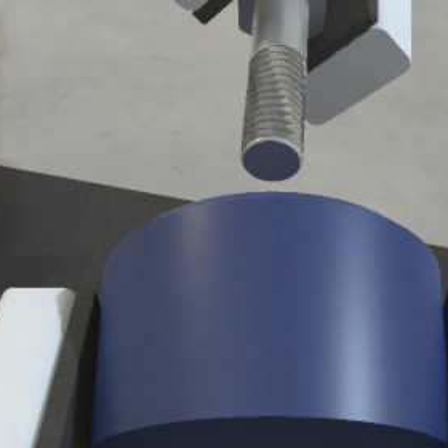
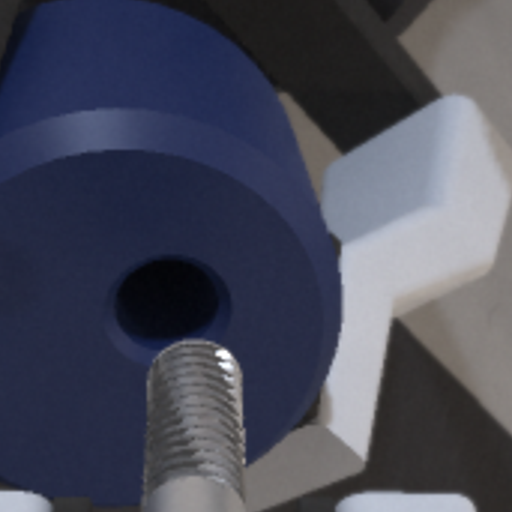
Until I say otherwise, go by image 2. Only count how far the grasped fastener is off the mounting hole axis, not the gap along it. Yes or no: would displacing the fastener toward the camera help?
No
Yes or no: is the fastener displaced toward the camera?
Yes
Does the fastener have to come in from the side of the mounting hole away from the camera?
No
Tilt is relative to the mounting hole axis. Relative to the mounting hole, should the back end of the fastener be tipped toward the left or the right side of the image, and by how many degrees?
Toward the right side, 6.8 degrees
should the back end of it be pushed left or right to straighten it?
right
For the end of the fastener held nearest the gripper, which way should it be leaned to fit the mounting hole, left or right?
right
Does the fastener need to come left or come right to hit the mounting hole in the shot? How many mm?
Left, 1.3 mm
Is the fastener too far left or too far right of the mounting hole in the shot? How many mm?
Right, 1.3 mm
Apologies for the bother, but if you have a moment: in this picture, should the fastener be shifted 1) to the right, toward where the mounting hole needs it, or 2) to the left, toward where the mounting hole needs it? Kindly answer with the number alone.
2
